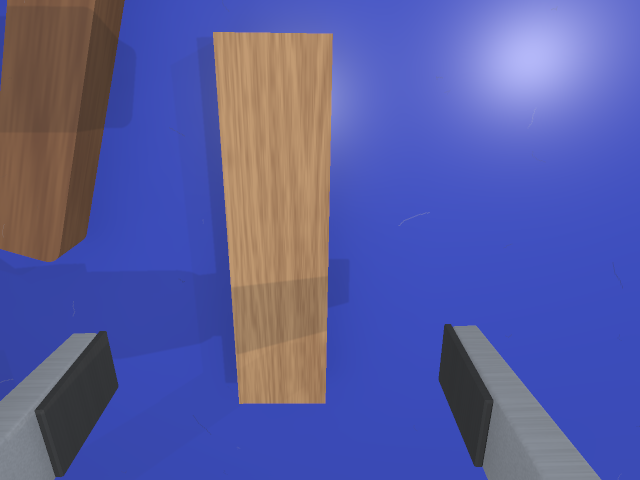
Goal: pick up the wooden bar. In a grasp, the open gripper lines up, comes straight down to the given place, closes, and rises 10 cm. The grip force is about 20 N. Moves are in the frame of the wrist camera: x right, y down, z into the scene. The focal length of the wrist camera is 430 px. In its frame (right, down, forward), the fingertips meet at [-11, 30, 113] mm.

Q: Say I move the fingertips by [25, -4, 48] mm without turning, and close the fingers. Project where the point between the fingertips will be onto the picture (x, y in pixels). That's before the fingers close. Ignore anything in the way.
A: [356, 310]

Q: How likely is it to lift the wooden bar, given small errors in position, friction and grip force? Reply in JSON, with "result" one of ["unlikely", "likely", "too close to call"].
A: {"result": "too close to call"}

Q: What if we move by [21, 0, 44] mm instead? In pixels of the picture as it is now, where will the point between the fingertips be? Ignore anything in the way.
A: [347, 323]

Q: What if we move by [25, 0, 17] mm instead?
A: [365, 340]

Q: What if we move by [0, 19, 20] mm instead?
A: [284, 398]

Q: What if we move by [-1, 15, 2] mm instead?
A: [276, 410]

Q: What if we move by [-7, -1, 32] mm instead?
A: [265, 325]
